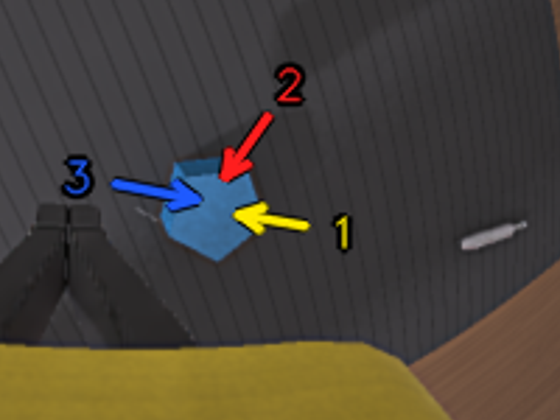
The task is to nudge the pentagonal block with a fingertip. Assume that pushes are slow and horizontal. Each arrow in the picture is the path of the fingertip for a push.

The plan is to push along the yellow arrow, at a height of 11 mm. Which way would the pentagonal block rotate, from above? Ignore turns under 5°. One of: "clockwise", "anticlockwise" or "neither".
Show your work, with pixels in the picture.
The push goes from (304, 225) to (239, 214).
In the picture, it goes mostly left.
The center of mass is at (211, 205).
The push's line passes through the center of mass.
Pushing left, through the center of mass, slides it with almost no turn.
Answer: neither
